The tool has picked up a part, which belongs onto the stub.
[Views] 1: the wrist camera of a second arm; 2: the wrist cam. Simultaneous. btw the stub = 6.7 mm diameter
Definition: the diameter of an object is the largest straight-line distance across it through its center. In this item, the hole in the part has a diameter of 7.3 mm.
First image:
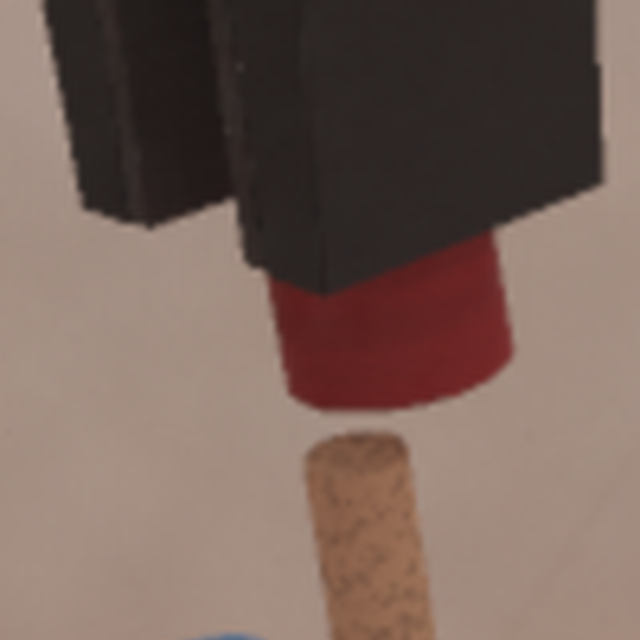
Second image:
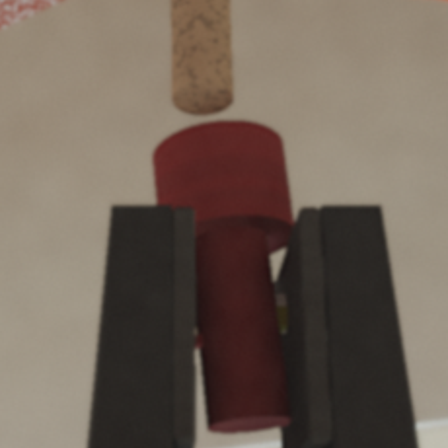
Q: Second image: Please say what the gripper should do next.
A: Tilt the part's rear end 4° to the left, pivoting on its leading end. Move the part 1.4 mm to the left and 5.9 mm toward the viewer. Then push it straight on.
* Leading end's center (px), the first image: (401, 371)
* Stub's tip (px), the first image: (355, 454)
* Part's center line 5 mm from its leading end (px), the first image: (388, 298)
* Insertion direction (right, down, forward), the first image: [0.14, 0.95, 0.29]
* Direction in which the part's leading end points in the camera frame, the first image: [0.17, 0.96, 0.22]
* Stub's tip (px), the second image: (202, 100)
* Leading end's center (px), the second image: (217, 150)
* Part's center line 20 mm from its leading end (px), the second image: (237, 320)
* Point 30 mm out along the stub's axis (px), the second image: (209, 369)
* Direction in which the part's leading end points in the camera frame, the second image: [-0.09, -0.95, 0.31]
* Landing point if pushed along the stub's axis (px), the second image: (216, 126)
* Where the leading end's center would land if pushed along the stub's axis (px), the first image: (407, 413)
